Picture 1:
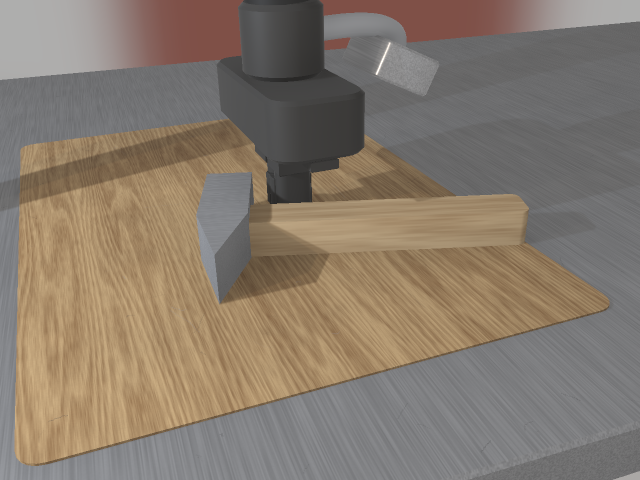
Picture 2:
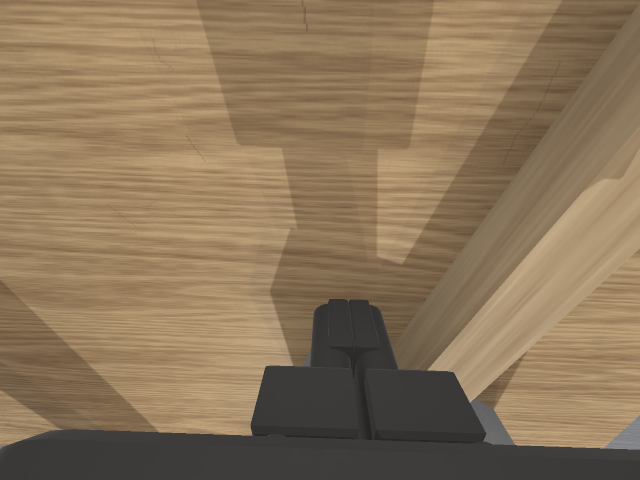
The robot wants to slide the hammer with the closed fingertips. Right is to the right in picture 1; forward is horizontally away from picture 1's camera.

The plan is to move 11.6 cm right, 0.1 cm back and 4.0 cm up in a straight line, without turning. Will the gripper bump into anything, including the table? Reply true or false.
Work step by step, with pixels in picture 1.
Path of the gripper's tip: (289, 201) to (475, 138)
Height above the table: 0.9 cm to 4.9 cm
Nothing is in the way.
Answer: false
